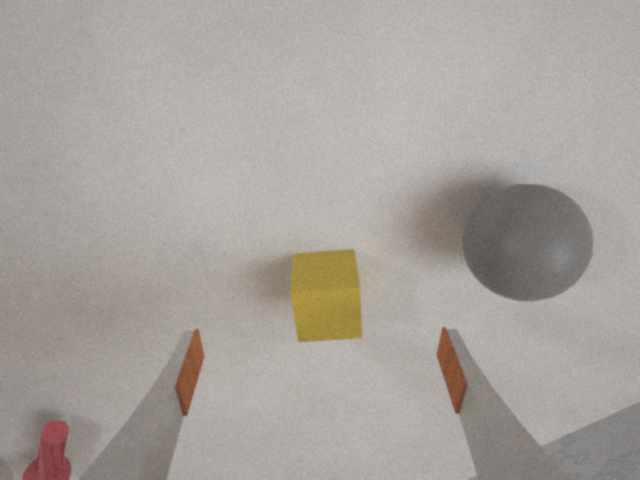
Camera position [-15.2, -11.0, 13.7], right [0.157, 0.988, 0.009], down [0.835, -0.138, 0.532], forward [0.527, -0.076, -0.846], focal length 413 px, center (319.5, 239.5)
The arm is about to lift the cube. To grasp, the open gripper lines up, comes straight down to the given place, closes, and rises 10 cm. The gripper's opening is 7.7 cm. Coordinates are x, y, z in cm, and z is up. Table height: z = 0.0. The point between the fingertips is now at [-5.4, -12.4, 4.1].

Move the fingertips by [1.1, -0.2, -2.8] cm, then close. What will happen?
It's held firmly, and lifts cleanly.
